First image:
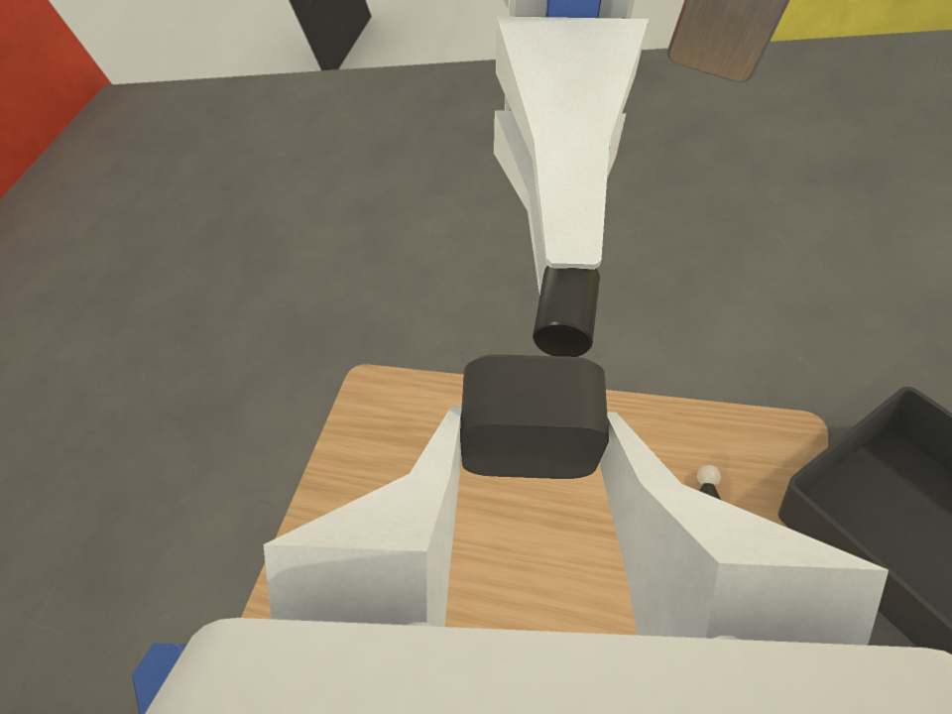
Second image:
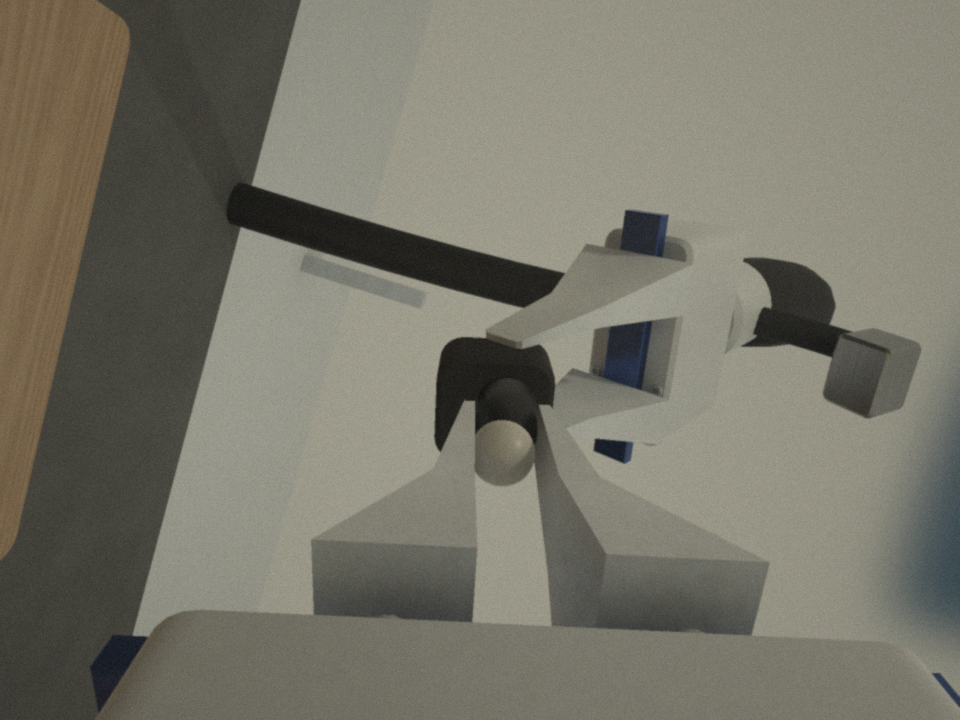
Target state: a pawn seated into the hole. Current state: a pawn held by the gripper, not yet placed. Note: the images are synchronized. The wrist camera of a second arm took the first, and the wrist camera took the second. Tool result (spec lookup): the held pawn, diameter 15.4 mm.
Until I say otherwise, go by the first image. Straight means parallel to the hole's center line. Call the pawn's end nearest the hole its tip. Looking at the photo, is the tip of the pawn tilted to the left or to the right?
To the left.

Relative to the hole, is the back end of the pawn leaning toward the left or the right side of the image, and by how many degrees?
Toward the right side, 8 degrees

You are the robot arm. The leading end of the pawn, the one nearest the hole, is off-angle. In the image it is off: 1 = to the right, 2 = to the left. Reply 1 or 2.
2

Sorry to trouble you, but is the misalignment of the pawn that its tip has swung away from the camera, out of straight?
No

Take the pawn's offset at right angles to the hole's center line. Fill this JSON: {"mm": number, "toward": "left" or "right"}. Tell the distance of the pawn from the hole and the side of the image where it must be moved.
{"mm": 4, "toward": "left"}

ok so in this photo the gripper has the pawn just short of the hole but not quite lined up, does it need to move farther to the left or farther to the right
farther to the left
